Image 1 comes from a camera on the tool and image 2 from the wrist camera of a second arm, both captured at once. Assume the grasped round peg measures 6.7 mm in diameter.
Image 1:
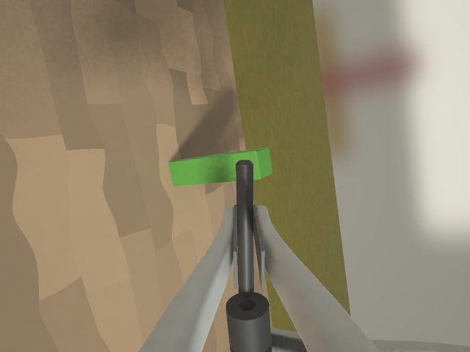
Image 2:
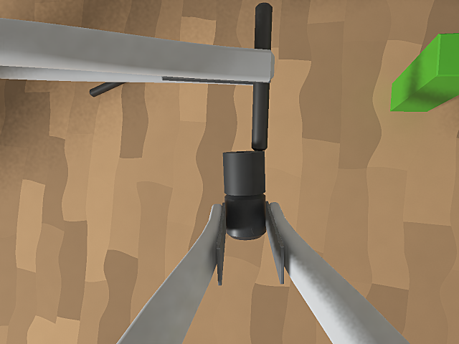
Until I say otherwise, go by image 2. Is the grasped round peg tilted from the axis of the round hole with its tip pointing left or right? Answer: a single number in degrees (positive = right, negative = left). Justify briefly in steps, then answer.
Tip at [259, 150]
50 mm back along its center line: [263, 24]
If it were straight, that would be at [256, 26]
The difference has a component of 6.8 px right
At about 2.52 px/mm, that's 6.8 / 2.52 = 2.7 mm
Its tail end leans asin(2.7 / 50) = 3° that way, so its tip points left
Answer: -3
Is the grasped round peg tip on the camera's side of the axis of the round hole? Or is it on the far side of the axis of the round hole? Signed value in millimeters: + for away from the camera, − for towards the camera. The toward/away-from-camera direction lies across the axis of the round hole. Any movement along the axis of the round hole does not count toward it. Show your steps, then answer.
Image 2: tip at [259, 150], round hole at [243, 152]
Image 1: tip at [246, 293], round hole at [247, 305]
Let g be the gap along the axis, d the offset away from image 2's camera, and s the offset to the right in image 2
s ≈ 6.5 mm
In image 2 it looks 0.4 mm out along the axis: 1.0 g + 0.05 d = 0.4
In image 1 it looks 0.0 mm across the axis (right is positive): -0.95 d + 0.32 s = 0.0
Solving: g = 0.3 mm, d = 2.2 mm
Answer: 2.2
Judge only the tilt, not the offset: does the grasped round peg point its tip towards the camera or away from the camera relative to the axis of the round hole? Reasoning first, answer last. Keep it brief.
If it were straight, the grasped round peg would be seen about 87° from end-on
It's seen about 85° from end-on
Its tail end leans 87 - 85 = 2° towards the camera, so its tip points away from the camera
Answer: away
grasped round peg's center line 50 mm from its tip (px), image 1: [244, 178]
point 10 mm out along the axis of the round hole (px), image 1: [245, 283]
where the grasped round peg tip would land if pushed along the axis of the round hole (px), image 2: [259, 151]
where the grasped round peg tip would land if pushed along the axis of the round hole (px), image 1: [246, 294]
